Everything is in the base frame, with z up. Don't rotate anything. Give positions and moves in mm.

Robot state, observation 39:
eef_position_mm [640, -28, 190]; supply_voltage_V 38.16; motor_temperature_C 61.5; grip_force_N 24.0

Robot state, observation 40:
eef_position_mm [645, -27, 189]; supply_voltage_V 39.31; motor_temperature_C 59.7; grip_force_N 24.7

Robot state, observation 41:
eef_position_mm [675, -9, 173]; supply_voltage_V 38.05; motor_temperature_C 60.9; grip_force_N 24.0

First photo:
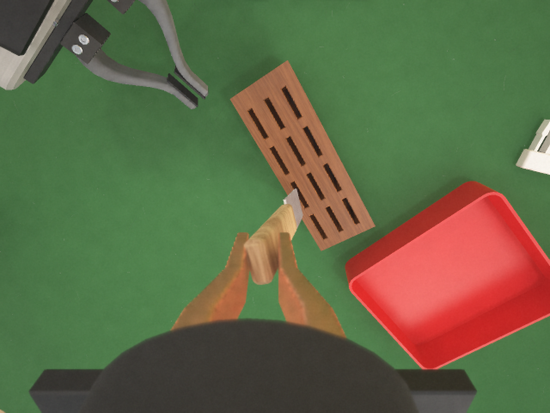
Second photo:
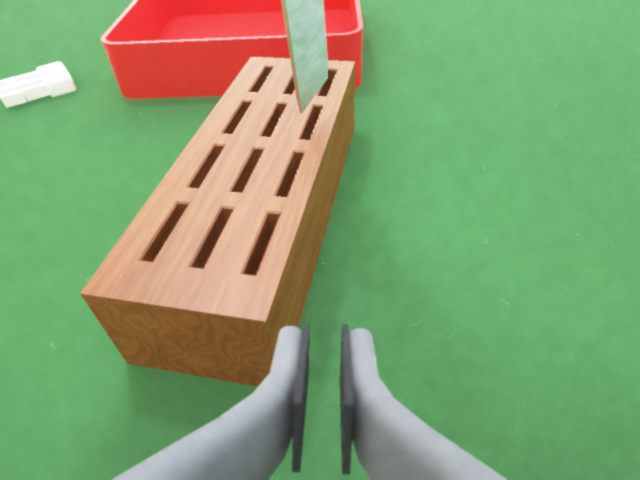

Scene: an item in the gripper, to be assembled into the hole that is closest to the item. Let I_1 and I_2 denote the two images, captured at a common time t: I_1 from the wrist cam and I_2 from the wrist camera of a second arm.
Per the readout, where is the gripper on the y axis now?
-9 mm
